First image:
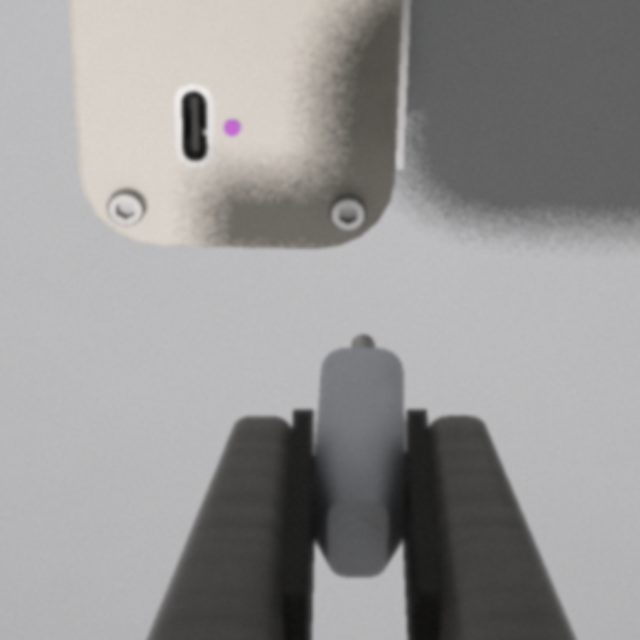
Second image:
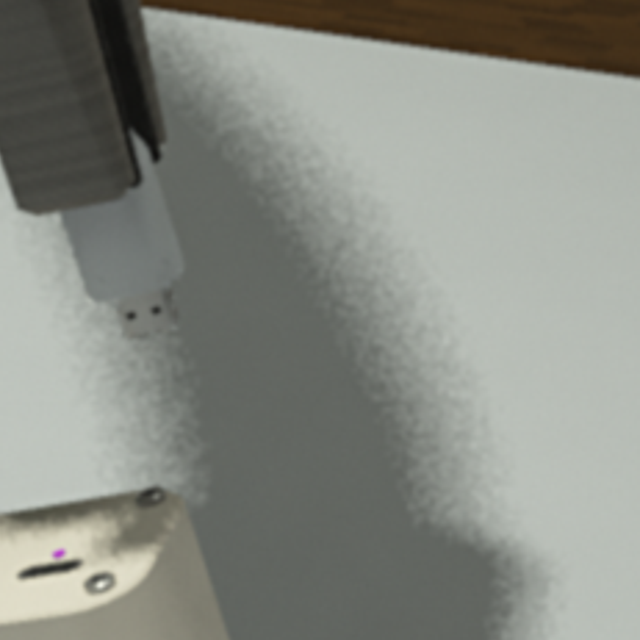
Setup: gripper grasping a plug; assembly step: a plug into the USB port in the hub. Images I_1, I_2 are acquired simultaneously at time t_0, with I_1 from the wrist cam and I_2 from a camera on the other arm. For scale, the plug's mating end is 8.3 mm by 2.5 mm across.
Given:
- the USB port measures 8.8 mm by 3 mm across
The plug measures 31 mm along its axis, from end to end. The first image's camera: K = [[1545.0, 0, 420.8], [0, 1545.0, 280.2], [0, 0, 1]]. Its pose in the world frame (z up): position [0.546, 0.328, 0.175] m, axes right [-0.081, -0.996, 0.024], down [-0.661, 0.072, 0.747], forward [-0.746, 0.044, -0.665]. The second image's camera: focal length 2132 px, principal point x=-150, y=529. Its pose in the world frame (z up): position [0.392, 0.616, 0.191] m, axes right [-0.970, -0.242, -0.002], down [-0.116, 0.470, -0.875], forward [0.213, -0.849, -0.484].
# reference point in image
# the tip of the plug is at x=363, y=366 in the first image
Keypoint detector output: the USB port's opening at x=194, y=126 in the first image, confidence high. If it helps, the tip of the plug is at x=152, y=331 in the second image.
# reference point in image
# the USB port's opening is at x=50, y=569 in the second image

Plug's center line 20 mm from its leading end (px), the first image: x=359, y=471
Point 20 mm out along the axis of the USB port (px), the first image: x=177, y=196
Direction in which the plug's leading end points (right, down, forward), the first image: [-0.02, -0.45, 0.89]
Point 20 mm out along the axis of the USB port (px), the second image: x=4, y=440
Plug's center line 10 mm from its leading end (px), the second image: x=131, y=265
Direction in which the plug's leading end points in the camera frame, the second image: [0.35, 0.87, 0.35]
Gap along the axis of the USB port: 24.4 mm
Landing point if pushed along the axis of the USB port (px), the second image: x=203, y=487
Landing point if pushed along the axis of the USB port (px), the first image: x=361, y=265
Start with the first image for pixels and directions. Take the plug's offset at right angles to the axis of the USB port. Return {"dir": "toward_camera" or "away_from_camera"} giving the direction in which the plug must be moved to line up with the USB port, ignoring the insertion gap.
{"dir": "toward_camera"}
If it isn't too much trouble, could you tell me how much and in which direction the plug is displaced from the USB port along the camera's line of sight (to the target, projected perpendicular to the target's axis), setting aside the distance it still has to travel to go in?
15.8 mm away from the camera
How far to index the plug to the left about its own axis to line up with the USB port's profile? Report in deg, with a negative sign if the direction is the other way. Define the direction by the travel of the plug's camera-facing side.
-1
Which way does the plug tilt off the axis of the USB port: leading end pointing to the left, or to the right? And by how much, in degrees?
1 deg right
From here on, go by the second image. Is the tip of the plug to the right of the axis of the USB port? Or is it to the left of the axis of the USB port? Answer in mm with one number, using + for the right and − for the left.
23.8
